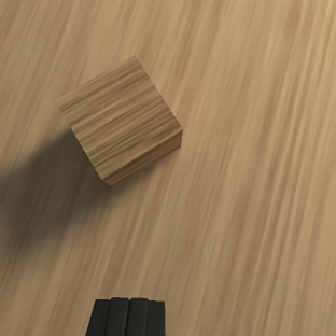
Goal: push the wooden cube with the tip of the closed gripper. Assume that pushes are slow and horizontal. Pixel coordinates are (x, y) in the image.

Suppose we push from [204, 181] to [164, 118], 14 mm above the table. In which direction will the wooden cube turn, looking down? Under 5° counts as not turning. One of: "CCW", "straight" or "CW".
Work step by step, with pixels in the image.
In the image, it goes mostly up.
The center of mass is at [123, 126]. Projected to the push's height, it's at [125, 130].
The push's line passes right of the center of mass.
Pushing up, right of the center of mass, turns it counterclockwise.
Answer: CCW
